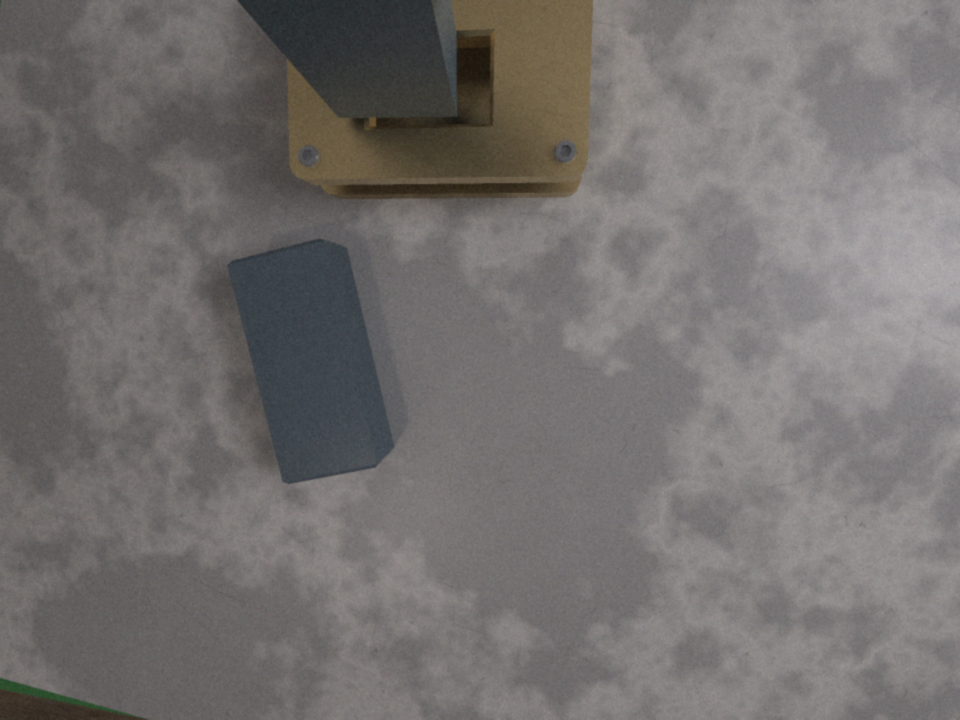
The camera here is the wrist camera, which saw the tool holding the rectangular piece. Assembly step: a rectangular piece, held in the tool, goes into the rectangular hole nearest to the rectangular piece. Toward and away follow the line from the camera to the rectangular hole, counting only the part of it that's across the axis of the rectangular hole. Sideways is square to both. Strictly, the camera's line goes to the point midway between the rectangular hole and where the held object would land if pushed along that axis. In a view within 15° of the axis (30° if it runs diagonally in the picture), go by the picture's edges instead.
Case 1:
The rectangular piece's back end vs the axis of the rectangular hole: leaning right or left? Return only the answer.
right
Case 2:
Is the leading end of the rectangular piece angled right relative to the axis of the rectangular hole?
no
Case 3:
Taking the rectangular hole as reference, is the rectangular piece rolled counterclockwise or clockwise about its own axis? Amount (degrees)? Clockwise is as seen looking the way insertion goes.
1 degree counterclockwise
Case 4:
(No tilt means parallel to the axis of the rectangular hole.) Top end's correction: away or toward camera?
away
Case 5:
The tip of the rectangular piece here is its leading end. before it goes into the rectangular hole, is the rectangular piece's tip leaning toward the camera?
no
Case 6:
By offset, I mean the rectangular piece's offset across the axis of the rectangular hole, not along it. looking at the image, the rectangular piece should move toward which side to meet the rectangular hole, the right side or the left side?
the right side
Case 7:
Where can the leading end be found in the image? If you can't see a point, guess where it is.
(397, 78)
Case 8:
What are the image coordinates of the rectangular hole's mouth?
(427, 80)
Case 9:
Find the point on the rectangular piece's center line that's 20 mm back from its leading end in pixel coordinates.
(380, 39)
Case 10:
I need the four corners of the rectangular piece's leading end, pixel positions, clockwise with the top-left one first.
(343, 43), (451, 41), (452, 113), (344, 114)
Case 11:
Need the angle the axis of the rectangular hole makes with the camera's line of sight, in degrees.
24
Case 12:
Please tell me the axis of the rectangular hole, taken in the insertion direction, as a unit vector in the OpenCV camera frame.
[0.11, -0.10, 0.99]
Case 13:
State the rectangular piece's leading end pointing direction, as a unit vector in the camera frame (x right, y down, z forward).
[0.04, -0.11, 0.99]
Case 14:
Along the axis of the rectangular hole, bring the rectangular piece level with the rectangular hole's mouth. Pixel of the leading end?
(400, 81)
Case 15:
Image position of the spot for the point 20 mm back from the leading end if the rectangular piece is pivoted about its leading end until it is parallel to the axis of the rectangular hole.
(373, 38)
